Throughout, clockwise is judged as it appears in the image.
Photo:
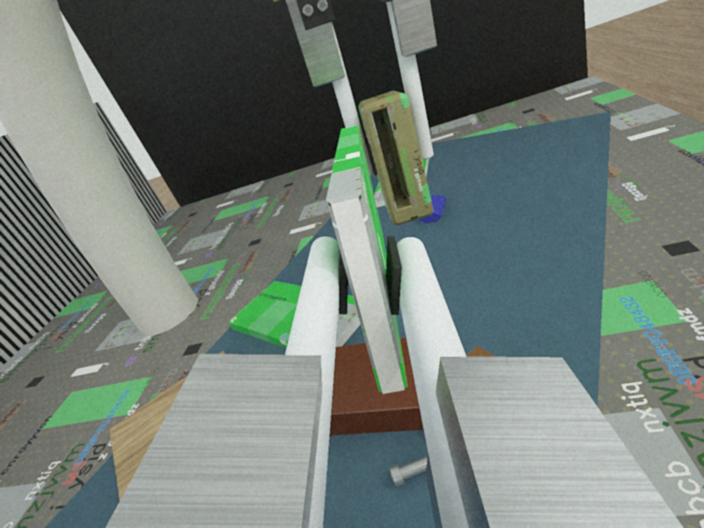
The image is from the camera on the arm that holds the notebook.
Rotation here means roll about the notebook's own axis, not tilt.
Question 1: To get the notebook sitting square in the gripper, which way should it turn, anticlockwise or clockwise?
clockwise
